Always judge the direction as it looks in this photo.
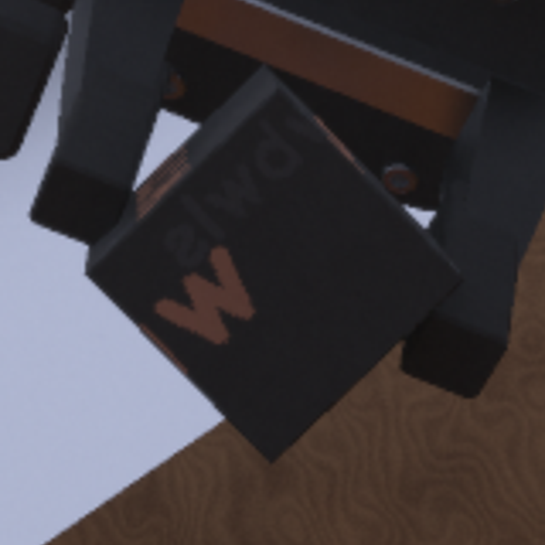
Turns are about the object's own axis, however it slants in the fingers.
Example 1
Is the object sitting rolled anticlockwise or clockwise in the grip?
Clockwise
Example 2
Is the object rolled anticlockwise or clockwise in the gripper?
Clockwise
